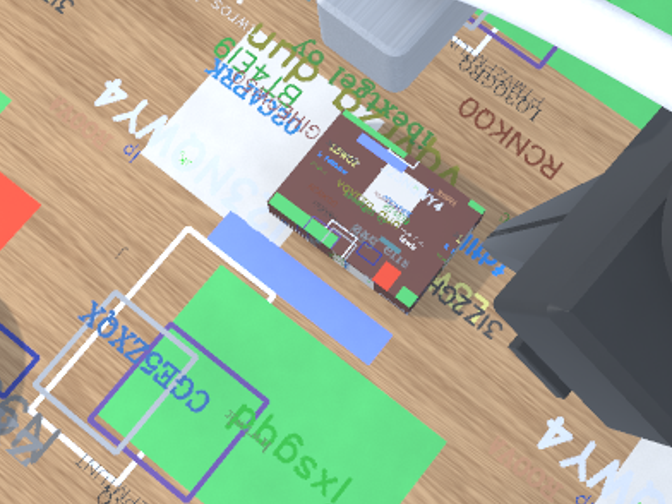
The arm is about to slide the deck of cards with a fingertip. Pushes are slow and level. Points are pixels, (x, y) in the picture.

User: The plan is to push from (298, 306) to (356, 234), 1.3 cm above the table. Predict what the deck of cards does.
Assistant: It slides along with almost no turn.
